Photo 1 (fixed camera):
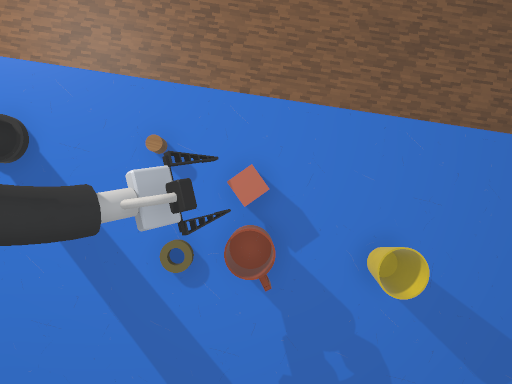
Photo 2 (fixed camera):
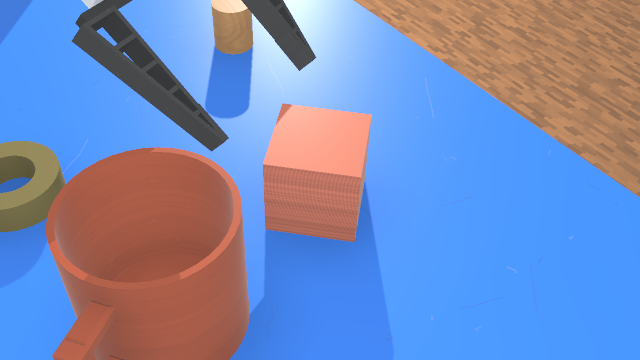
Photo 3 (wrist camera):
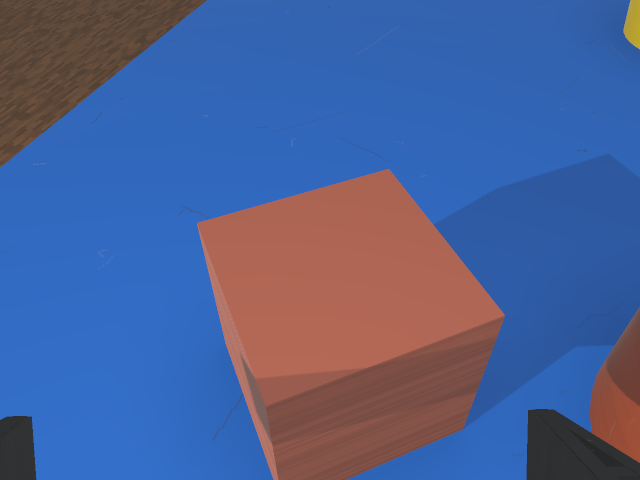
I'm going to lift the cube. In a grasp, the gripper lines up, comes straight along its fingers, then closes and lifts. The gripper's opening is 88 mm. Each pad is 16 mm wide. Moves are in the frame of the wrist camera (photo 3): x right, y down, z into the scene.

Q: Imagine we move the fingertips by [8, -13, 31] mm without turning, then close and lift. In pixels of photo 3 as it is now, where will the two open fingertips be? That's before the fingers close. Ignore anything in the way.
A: [134, 349] and [511, 344]

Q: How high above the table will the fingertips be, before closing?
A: 40 mm

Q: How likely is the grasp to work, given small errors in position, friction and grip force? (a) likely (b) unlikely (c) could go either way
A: a
